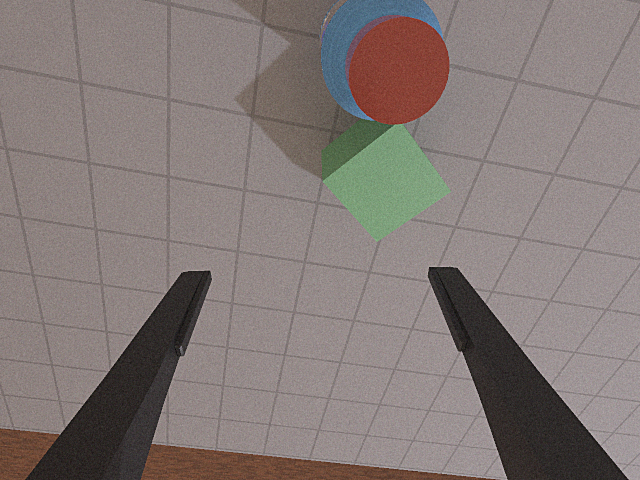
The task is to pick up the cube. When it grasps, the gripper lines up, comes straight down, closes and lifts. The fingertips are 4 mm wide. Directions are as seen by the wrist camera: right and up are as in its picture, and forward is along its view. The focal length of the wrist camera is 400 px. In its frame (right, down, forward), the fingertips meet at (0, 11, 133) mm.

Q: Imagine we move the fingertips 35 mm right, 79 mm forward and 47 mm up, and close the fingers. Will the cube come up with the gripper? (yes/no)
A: yes
